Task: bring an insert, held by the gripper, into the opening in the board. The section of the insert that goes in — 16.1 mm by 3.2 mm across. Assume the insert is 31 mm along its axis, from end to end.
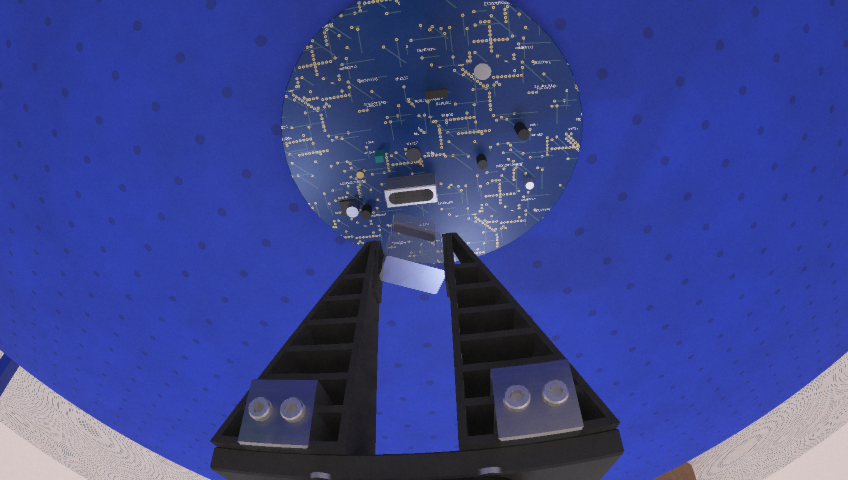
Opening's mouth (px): x=411, y=196
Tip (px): x=414, y=220
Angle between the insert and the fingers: 5.6°
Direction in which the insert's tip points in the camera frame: [0.00, -0.59, 0.80]
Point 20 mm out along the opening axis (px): x=409, y=223
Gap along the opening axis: 18.3 mm
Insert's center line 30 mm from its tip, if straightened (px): x=412, y=272
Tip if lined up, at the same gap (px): x=409, y=221
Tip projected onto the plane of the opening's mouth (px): x=415, y=196

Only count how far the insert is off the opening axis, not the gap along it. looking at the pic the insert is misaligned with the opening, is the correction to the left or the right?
to the left

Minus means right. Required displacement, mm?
1.7 mm

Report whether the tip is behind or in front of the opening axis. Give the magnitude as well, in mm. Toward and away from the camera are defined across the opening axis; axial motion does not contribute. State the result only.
In front, 0.4 mm

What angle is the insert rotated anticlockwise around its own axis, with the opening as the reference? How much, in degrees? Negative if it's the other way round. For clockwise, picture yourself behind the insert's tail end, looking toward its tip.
-26.4

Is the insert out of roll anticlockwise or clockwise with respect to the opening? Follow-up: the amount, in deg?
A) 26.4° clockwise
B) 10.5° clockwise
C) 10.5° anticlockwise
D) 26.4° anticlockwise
A

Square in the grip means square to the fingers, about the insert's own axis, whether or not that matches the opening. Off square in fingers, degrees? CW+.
+26.4°
